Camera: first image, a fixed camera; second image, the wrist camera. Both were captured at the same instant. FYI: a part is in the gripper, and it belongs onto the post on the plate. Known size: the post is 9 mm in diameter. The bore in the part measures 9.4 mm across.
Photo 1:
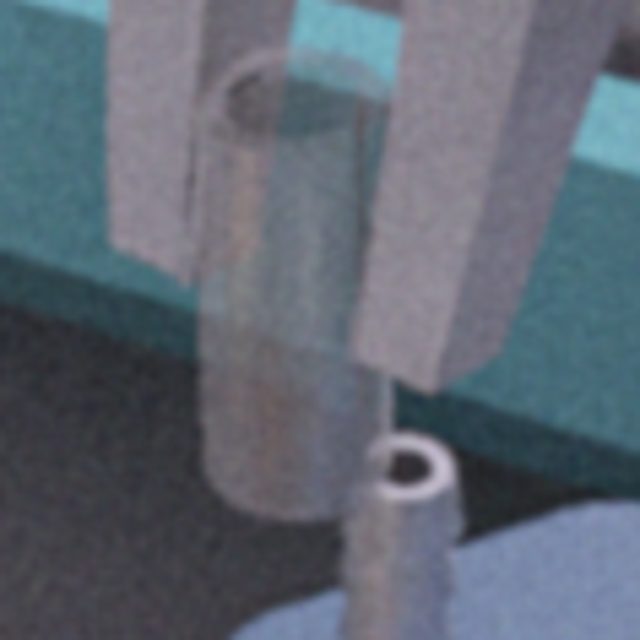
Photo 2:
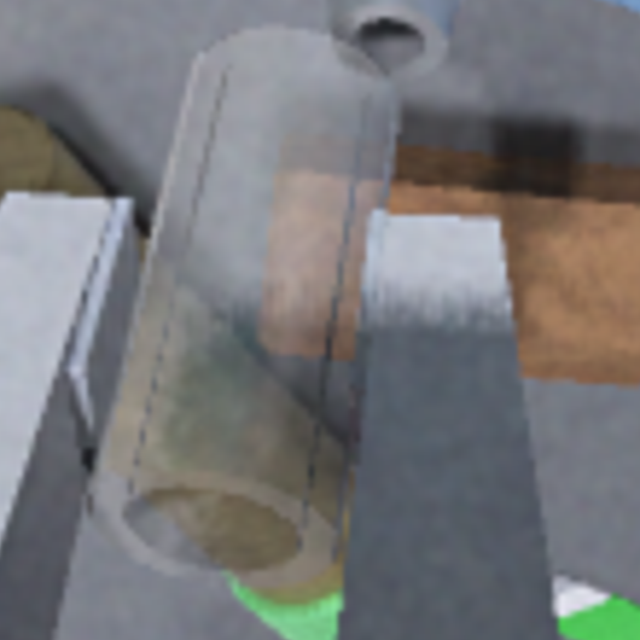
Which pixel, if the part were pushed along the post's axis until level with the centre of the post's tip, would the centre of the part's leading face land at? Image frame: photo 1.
(297, 469)

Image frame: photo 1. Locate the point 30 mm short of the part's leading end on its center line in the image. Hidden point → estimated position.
(292, 118)

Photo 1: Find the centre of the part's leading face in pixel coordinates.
(297, 464)

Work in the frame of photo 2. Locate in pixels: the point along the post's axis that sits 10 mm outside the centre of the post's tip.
(378, 170)

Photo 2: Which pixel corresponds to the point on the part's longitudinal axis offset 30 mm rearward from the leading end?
(216, 507)

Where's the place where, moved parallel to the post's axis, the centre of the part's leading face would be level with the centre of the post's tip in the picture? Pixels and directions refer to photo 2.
(295, 90)

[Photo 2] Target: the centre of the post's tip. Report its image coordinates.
(389, 43)

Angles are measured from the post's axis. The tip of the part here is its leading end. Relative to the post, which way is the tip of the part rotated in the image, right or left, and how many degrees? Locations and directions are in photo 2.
Right, 3 degrees

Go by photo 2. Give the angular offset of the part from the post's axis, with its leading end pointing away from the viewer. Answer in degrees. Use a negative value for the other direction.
+1

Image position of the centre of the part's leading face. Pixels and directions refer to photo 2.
(294, 95)

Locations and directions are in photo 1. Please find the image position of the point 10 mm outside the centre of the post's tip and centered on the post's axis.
(409, 361)

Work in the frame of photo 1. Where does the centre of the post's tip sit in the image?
(404, 467)

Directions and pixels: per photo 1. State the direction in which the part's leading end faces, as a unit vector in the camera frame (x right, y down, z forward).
[0.07, 0.77, 0.64]

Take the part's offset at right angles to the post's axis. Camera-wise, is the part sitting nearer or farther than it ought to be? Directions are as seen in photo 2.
farther

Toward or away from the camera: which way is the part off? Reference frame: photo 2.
Away from the camera

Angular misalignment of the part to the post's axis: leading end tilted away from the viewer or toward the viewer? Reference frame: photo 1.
Toward

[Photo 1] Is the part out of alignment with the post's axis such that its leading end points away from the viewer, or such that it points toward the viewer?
Toward
